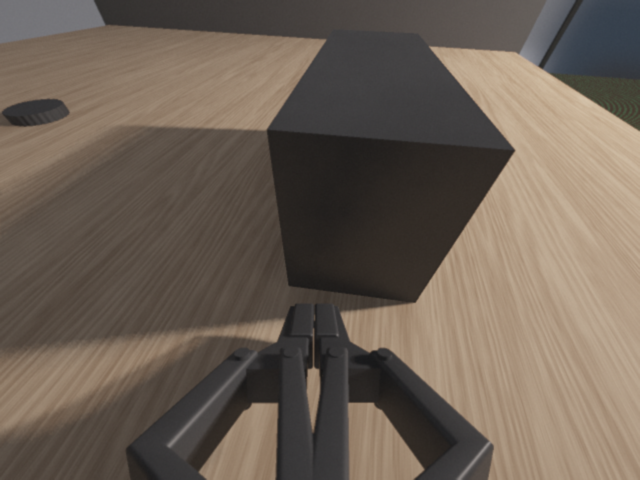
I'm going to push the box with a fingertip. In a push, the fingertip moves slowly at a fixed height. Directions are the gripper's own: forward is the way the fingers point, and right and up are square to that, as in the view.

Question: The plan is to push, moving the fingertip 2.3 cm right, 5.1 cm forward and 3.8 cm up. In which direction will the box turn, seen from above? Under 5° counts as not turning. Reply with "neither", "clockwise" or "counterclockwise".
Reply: neither

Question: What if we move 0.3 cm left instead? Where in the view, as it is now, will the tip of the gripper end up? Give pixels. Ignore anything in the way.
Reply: [308, 317]
